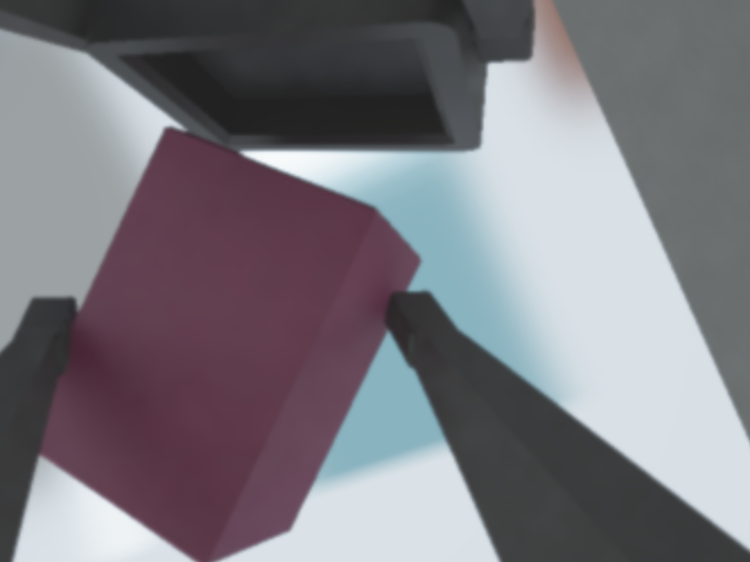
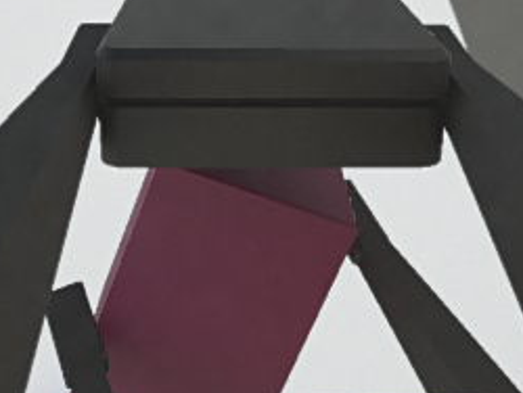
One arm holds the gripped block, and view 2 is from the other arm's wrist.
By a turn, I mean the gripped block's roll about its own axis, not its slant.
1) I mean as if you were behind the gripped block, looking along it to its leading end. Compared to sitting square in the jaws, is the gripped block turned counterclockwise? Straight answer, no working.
yes
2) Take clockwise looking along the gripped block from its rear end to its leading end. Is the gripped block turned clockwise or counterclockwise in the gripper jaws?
counterclockwise
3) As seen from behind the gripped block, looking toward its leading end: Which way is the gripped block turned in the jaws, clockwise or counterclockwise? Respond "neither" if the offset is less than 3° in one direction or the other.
counterclockwise
